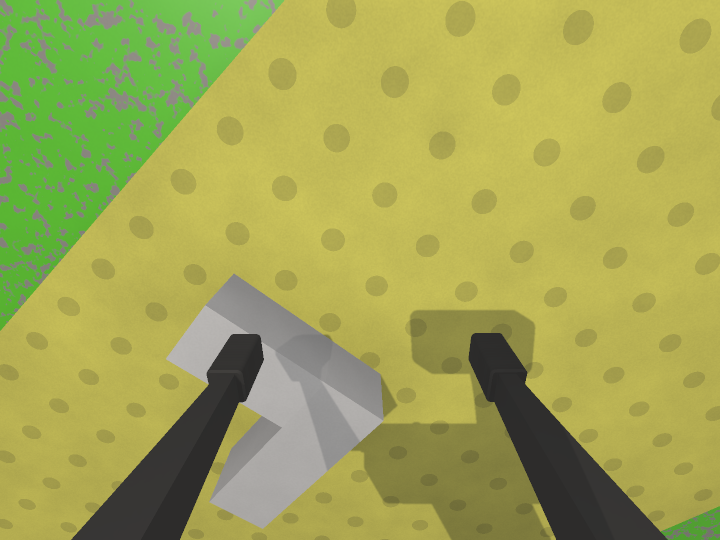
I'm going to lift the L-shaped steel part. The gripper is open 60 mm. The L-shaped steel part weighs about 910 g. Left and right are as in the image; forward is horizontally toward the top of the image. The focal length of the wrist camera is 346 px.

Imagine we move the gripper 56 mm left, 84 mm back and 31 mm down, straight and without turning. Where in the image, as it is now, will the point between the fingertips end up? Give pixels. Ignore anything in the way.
[243, 460]

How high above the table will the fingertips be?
19 mm

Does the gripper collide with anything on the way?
Yes.
